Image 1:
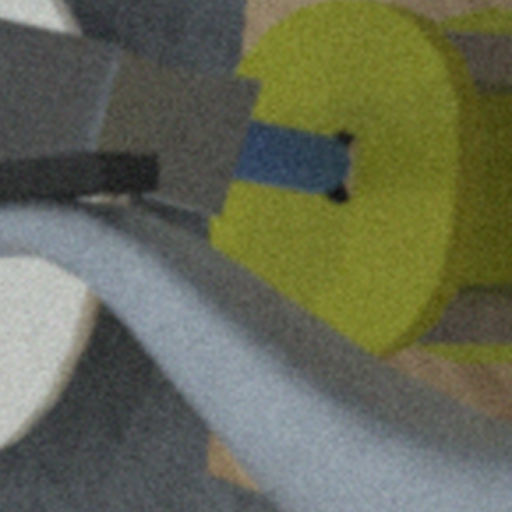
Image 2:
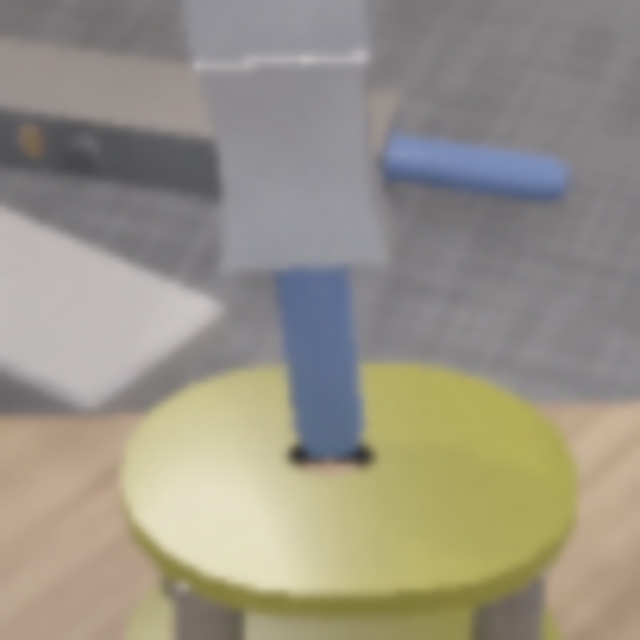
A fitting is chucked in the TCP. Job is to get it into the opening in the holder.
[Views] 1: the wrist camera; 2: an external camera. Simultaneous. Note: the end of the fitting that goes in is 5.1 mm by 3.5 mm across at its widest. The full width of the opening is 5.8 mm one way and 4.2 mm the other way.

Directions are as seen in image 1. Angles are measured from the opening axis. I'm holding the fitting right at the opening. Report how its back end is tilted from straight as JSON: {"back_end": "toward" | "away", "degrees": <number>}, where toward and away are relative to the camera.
{"back_end": "toward", "degrees": 10}
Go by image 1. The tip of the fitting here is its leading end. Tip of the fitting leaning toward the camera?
No
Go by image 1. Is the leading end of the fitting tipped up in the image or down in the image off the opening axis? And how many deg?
down, 7°
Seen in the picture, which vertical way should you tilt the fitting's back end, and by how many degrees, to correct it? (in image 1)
Down, 7°
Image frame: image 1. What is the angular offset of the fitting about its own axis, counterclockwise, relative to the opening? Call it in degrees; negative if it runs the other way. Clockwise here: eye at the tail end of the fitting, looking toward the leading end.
-8
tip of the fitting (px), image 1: x=337, y=168
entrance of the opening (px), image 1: x=341, y=167
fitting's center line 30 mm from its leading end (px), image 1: x=69, y=113
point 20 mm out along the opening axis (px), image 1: x=133, y=160
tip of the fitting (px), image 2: x=332, y=450
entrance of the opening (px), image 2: x=330, y=455
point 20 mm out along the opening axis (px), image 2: x=339, y=215
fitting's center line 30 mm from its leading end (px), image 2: x=284, y=46
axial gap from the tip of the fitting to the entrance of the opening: 0.4 mm
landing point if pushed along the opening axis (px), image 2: x=331, y=455
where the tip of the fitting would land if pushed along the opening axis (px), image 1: x=341, y=168
